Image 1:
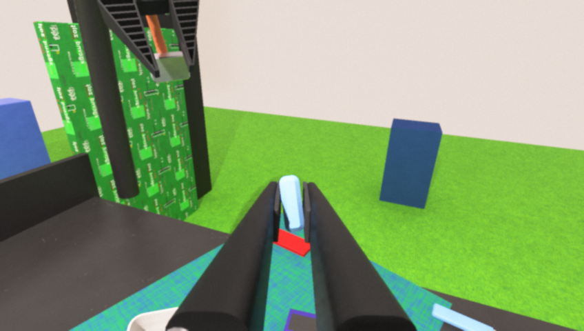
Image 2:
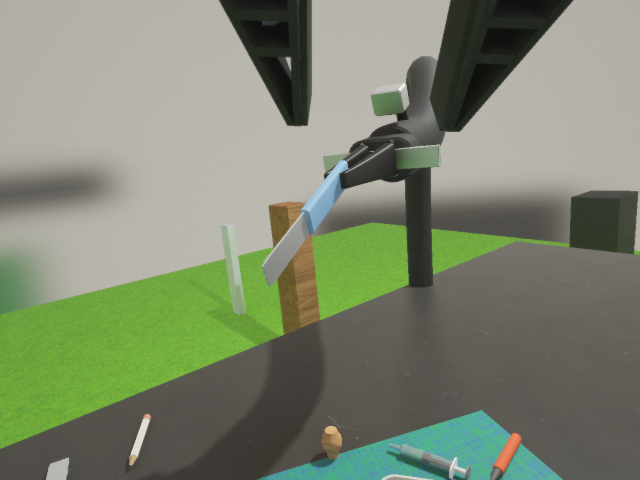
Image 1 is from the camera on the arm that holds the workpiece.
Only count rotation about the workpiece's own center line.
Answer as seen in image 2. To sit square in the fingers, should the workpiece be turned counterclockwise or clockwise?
Counterclockwise
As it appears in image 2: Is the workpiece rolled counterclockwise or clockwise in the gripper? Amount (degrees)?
8 degrees clockwise
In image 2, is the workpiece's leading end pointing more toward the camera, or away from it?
Toward
